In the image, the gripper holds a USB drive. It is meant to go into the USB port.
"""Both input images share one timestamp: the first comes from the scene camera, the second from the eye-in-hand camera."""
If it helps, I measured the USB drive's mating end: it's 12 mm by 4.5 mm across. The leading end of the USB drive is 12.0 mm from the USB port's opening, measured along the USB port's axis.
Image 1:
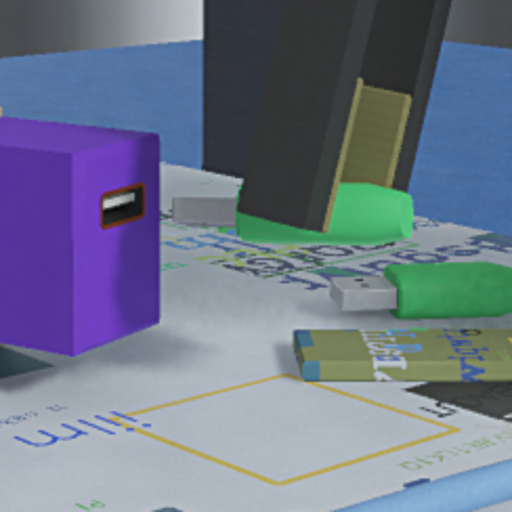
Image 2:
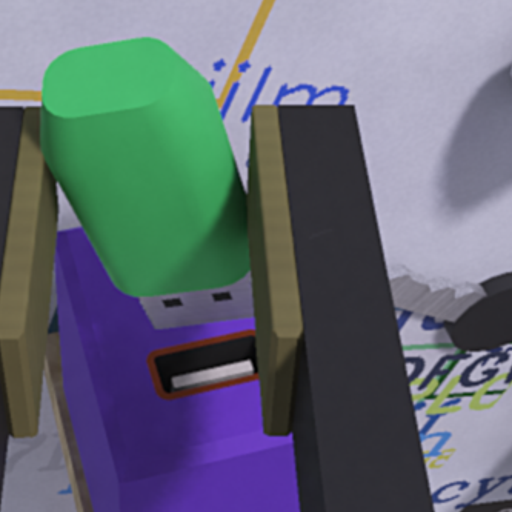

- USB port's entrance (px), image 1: (123, 205)
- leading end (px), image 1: (181, 212)
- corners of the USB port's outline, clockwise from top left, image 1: (102, 197), (143, 185), (143, 214), (102, 226)
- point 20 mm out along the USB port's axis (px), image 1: (216, 218)
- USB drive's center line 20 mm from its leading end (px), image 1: (290, 213)
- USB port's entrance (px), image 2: (210, 363)
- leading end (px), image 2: (207, 305)
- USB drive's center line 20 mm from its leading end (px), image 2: (165, 209)
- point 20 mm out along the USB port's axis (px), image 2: (220, 259)
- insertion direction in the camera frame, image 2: [-0.03, 0.68, 0.73]
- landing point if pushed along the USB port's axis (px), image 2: (202, 365)
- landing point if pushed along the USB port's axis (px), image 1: (126, 204)
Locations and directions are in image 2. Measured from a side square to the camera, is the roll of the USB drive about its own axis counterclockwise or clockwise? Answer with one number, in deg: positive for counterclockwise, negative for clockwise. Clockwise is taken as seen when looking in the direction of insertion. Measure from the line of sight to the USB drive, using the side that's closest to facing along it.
-19
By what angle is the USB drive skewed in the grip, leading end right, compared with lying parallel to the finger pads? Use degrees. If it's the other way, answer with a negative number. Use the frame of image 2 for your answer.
13
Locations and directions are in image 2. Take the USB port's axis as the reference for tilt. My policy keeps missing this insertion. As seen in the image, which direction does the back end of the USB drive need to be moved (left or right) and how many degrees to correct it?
Right, 14 degrees
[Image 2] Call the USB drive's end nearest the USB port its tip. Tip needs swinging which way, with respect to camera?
Toward the camera.
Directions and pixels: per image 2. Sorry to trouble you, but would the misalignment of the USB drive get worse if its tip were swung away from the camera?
Yes
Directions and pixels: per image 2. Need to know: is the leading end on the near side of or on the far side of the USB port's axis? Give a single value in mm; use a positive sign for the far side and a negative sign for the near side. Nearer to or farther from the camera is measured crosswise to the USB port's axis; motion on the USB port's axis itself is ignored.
0
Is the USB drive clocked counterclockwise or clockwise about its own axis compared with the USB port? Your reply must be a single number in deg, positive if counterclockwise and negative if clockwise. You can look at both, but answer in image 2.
-15
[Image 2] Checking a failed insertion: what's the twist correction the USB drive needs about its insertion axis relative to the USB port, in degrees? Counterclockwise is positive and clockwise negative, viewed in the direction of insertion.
15°
